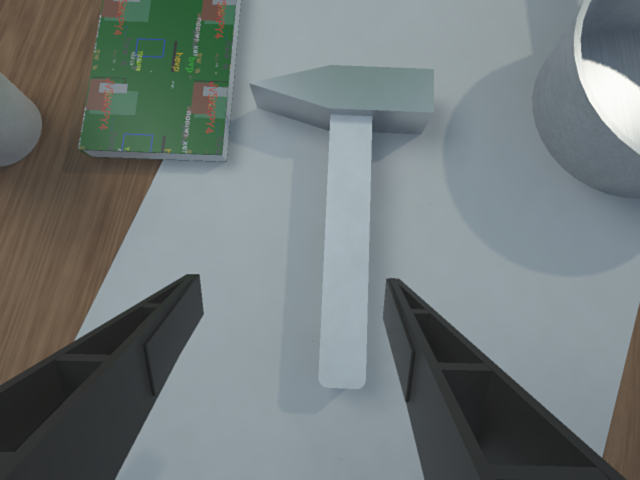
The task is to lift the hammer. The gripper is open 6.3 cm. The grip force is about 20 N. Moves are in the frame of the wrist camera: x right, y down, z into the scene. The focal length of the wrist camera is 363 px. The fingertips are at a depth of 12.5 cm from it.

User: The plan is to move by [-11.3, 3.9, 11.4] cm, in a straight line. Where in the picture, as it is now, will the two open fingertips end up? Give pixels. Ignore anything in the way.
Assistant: [86, 328] and [182, 330]

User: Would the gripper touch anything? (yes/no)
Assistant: yes
